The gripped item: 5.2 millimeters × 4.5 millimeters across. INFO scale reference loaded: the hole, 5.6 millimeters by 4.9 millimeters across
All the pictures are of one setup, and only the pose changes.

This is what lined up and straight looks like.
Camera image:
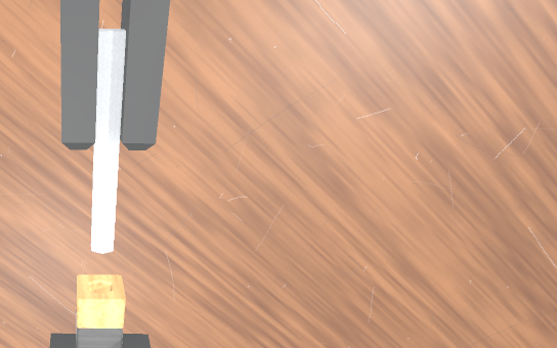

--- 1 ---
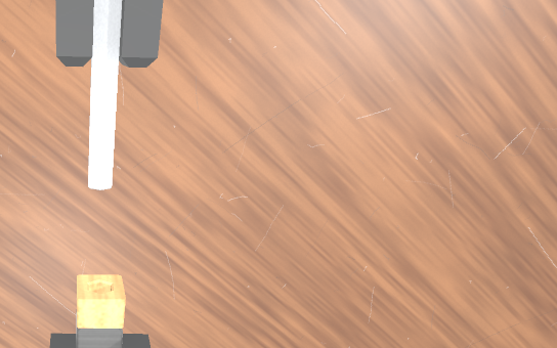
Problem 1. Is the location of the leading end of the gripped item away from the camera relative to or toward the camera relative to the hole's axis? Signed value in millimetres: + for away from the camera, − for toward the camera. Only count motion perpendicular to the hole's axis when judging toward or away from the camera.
1.6
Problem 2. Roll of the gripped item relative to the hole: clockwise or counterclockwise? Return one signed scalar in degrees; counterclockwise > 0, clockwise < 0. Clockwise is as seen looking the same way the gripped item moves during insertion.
-1
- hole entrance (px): (100,286)
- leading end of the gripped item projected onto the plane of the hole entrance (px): (96,282)

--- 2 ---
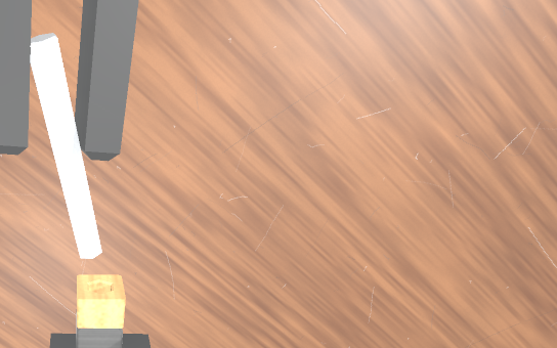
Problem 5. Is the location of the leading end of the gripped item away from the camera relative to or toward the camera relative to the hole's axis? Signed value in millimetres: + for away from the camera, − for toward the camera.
-2.4
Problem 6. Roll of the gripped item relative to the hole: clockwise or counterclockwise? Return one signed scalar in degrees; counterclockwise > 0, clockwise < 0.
8
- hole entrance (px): (100,286)
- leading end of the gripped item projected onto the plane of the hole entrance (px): (89,291)
